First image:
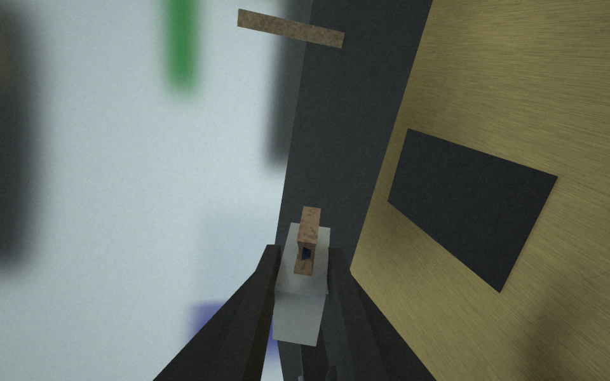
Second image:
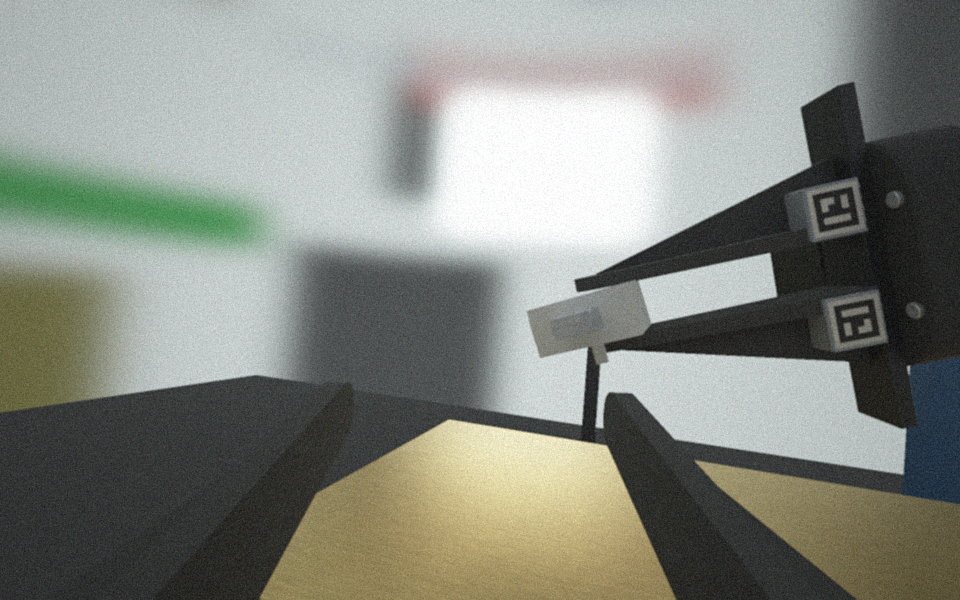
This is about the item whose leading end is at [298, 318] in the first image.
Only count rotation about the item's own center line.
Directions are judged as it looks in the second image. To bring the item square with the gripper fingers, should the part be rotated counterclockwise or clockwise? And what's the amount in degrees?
clockwise, 5°
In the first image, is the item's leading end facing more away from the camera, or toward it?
away
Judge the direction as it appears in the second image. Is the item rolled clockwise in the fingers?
no
